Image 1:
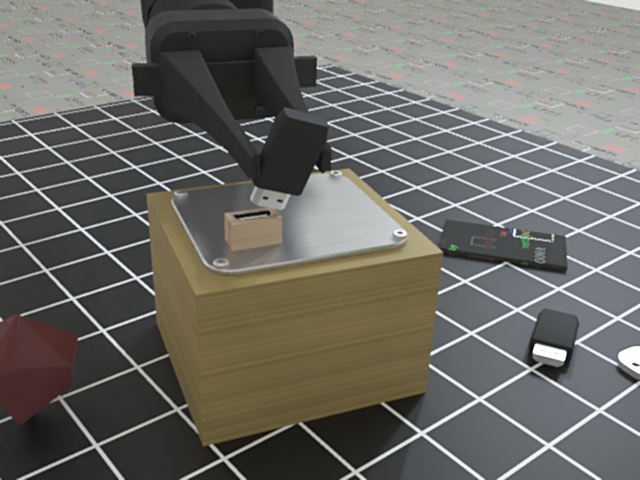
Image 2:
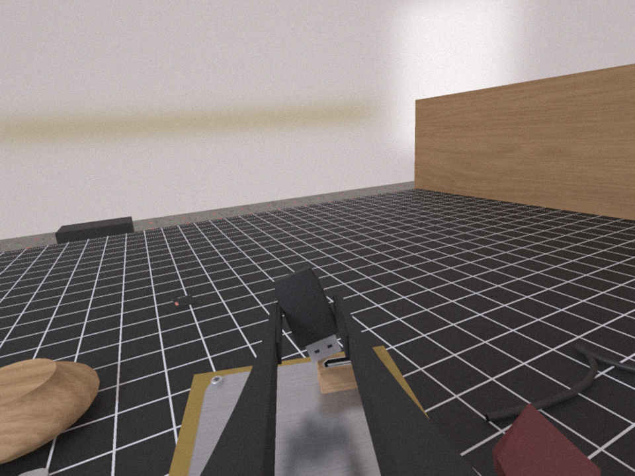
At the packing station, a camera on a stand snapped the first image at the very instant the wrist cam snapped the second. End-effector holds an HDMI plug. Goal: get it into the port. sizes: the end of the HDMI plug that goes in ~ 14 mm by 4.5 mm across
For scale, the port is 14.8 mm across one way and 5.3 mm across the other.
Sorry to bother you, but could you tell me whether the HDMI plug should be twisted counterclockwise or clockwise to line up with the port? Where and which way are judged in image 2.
Counterclockwise
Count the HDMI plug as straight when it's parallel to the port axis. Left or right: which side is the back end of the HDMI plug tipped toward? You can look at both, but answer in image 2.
Left
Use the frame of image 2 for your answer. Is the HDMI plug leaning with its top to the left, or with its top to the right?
Top to the left
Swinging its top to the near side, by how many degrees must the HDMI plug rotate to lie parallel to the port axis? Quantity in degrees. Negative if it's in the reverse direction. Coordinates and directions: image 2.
11
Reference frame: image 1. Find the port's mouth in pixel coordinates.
[253, 215]
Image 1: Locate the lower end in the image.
[267, 204]
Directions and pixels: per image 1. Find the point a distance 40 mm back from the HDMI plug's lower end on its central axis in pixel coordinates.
[306, 118]
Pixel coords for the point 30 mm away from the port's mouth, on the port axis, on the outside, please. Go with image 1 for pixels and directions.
[252, 142]
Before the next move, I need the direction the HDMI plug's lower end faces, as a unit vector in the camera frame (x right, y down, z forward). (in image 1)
[-0.39, 0.76, 0.52]
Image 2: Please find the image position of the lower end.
[326, 355]
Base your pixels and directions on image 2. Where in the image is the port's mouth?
[340, 361]
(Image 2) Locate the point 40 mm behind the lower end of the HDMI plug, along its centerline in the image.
[292, 274]
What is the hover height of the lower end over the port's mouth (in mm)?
3.9 mm
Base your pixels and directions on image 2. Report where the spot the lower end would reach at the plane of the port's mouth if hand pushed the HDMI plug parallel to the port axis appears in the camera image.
[327, 363]
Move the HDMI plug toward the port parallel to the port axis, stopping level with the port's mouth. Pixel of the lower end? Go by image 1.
[267, 213]
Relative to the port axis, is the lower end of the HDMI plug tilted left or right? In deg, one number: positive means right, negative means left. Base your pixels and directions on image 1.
-20
